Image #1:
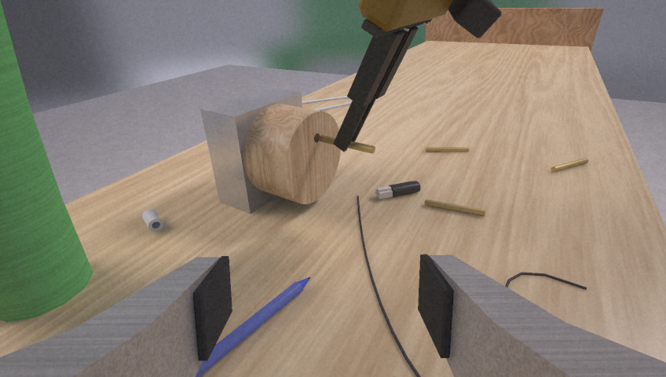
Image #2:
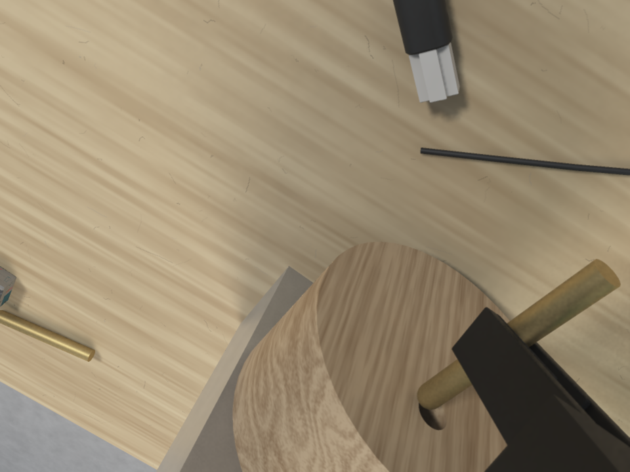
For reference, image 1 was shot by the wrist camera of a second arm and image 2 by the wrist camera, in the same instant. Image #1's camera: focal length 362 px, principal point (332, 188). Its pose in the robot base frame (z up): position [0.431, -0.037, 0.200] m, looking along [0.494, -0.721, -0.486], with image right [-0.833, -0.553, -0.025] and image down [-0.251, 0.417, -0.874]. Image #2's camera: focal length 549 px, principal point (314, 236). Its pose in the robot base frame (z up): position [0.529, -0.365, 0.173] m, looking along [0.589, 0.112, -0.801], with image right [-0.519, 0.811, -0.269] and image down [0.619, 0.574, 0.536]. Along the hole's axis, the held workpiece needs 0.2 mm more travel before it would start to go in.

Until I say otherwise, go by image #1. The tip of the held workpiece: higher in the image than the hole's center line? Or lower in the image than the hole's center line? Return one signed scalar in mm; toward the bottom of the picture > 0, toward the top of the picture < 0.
-1
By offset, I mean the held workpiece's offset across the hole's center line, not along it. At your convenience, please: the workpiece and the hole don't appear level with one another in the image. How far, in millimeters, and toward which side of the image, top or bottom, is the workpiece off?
Toward the top, 1 mm
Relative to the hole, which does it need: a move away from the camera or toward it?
toward
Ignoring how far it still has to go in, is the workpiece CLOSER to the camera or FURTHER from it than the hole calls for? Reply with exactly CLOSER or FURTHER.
FURTHER
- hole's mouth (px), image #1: (317, 137)
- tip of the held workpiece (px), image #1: (319, 137)
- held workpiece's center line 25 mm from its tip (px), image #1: (341, 142)
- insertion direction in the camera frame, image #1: [-0.83, -0.25, 0.49]
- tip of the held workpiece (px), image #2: (422, 401)
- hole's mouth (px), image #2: (432, 412)
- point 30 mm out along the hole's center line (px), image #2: (517, 356)
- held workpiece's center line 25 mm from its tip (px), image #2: (489, 354)
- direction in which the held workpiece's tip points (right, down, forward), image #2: [-0.52, 0.62, 0.59]
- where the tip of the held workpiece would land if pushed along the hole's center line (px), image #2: (421, 401)
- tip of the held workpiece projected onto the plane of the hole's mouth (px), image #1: (319, 137)
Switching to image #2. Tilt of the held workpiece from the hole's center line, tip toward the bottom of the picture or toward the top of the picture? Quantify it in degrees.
0.0 degrees
